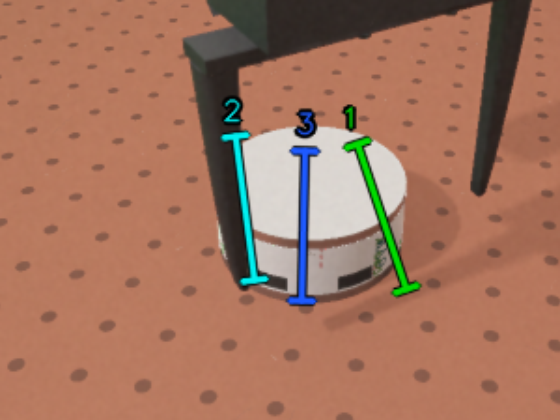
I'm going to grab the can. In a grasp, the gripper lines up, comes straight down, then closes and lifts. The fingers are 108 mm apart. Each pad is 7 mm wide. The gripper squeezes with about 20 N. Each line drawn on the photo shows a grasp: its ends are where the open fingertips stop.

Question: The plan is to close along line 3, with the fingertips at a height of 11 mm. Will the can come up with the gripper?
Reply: Yes
